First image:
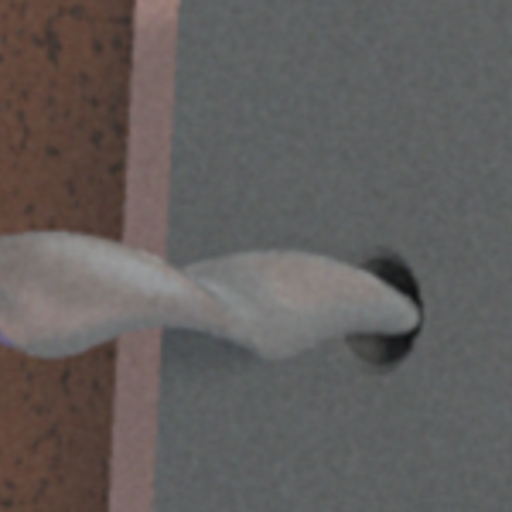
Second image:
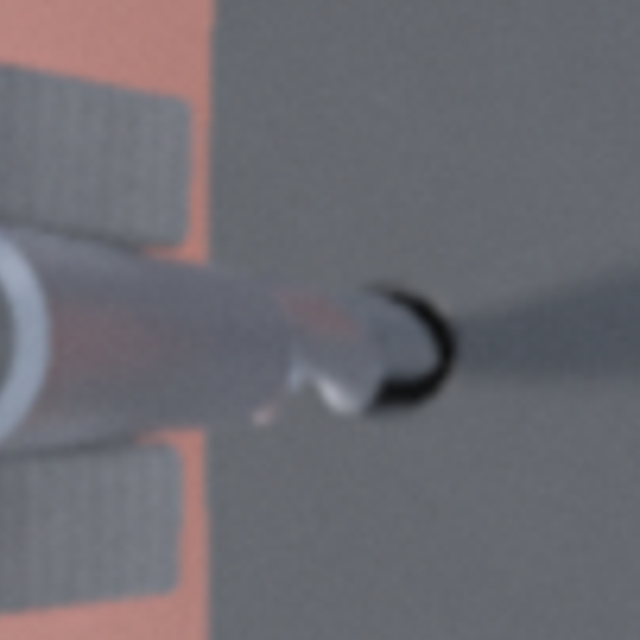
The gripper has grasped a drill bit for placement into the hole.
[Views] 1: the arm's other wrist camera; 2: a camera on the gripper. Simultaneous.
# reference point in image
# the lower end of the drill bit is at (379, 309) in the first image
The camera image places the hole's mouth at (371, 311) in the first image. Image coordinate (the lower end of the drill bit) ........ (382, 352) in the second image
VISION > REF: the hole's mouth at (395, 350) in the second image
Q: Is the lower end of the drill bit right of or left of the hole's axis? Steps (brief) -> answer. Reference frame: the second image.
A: Leading end at (382, 352), hole at (395, 350)
Gap along the axis ≈ 0.2 mm
Pushed straight in, it lands at (383, 352)
Its miss has a component of 12.0 px left
Scale that way ≈ 11.91 px/mm
Offset = 12.0 / 11.91 = 1.0 mm
So: Left
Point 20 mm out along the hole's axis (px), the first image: (207, 303)
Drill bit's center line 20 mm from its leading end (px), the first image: (214, 302)
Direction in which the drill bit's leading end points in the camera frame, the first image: [0.76, 0.06, 0.65]
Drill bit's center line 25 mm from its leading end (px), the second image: (305, 350)
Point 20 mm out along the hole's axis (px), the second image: (337, 348)
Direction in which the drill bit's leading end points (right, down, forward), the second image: [0.06, 0.04, 1.00]
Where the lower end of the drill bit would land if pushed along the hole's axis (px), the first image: (380, 309)
